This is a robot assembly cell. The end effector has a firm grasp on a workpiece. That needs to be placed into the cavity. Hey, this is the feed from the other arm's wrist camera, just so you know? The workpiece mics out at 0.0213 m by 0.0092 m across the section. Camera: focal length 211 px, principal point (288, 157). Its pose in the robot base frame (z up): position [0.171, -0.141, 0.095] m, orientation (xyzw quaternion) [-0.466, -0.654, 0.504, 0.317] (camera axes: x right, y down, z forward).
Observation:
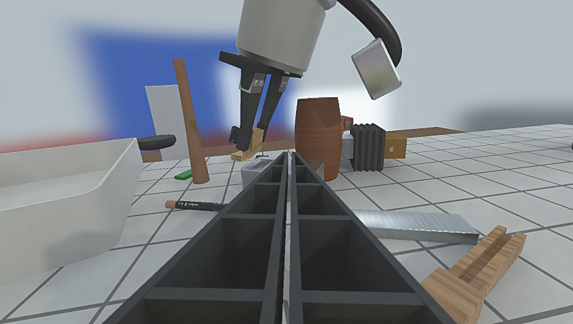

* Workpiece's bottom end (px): (252, 152)
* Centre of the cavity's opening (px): (260, 163)
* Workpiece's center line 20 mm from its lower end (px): (254, 135)
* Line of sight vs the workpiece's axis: 59°
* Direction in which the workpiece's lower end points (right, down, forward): [-0.19, 0.84, 0.52]
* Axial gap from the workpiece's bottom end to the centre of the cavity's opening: 10.2 mm
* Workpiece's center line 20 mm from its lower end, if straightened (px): (250, 133)

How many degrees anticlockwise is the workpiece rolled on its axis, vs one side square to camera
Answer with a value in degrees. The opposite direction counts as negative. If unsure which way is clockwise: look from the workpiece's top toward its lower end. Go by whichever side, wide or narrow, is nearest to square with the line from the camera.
-27

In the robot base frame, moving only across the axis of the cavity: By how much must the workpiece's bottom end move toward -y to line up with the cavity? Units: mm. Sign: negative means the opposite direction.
-11.2

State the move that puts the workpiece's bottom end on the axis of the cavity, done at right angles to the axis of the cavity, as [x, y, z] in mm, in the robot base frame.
[4.2, 11.2, 0.0]

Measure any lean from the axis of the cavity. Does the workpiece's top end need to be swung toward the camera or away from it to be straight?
The top end needs to be swung away from the camera.

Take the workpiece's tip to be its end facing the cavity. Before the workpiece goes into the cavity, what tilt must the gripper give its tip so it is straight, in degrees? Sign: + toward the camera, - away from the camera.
+17°

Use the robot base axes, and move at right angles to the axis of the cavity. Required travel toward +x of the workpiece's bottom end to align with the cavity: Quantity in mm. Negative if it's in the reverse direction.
4.2

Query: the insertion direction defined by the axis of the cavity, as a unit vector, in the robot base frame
[0.00, 0.00, -1.00]

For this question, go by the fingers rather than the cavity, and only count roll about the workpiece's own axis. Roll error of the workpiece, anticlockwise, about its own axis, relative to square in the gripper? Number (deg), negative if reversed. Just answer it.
1

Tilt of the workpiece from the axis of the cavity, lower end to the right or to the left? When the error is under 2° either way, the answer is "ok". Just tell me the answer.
Left

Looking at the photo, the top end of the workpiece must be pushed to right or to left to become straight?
left

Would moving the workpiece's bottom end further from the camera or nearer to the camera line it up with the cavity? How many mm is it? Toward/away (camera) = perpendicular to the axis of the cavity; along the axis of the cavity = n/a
Hard to tell from this view: probably between 19.0 mm nearer and 5.0 mm nearer. I'd look again from closer, or from another side.
